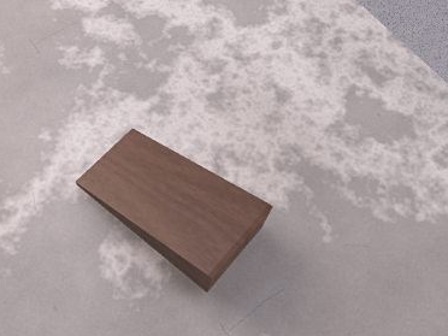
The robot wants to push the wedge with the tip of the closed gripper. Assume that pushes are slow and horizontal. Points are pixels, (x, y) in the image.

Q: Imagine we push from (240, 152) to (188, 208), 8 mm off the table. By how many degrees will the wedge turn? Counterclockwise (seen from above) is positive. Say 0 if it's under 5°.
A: 0
